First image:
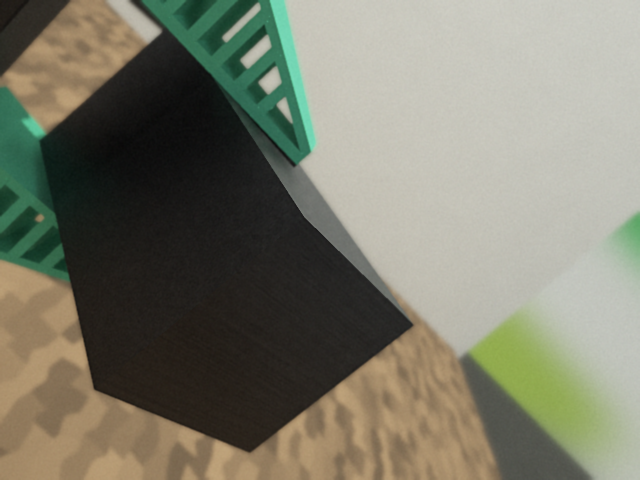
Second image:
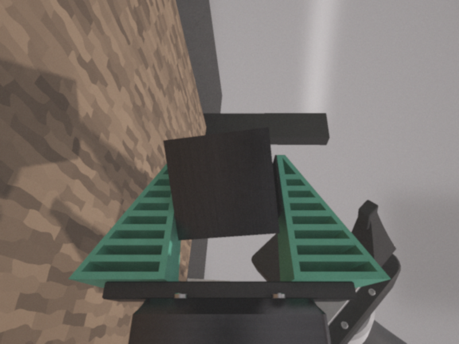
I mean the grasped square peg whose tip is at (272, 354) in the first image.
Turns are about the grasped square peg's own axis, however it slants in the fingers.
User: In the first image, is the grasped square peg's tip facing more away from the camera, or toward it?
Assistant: toward
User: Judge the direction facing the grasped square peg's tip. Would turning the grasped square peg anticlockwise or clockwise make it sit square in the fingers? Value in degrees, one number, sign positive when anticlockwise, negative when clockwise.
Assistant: 7
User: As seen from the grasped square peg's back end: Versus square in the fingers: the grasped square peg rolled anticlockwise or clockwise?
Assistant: anticlockwise
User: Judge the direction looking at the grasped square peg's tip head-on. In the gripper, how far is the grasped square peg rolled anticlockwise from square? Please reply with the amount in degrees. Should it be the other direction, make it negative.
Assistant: -7
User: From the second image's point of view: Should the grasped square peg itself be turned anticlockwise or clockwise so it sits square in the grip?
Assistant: clockwise
